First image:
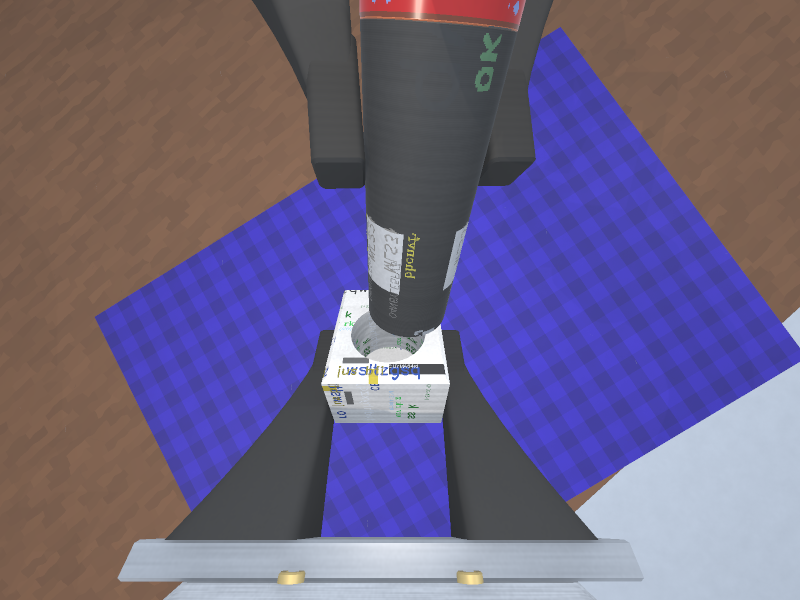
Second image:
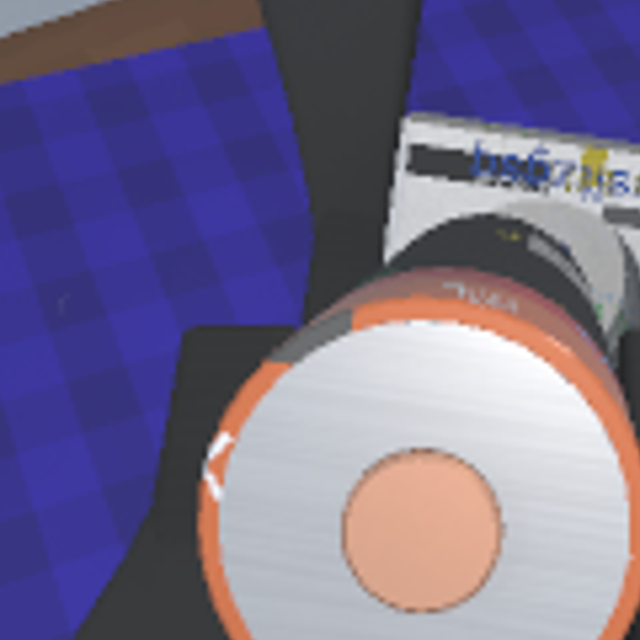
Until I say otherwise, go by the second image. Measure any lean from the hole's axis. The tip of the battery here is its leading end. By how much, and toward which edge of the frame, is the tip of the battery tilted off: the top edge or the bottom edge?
3° toward the bottom edge

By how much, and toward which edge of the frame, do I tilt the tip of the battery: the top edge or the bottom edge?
3° toward the top edge

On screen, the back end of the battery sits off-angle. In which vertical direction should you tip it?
Down

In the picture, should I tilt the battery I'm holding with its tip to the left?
Yes

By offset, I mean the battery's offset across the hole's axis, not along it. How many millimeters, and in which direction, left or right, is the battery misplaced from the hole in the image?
5 mm, left

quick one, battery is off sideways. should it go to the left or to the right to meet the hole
to the right

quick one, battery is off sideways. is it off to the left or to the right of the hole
to the left
